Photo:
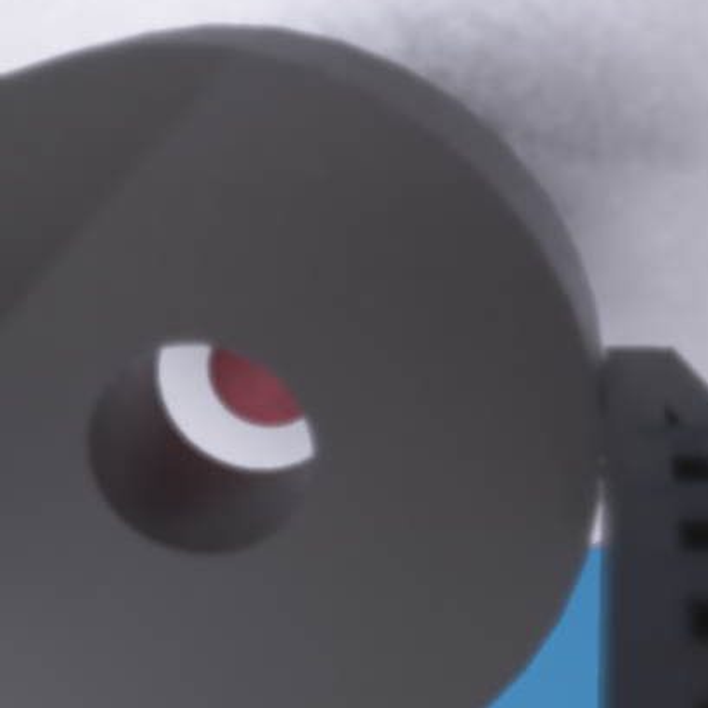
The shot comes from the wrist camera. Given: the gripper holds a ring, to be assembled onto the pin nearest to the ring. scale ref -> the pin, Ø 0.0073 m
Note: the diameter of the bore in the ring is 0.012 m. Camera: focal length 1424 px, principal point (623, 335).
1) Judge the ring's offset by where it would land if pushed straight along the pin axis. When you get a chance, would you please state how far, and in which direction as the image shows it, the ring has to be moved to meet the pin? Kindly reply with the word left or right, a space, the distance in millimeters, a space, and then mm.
right 0.6 mm
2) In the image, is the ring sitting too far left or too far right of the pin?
Left
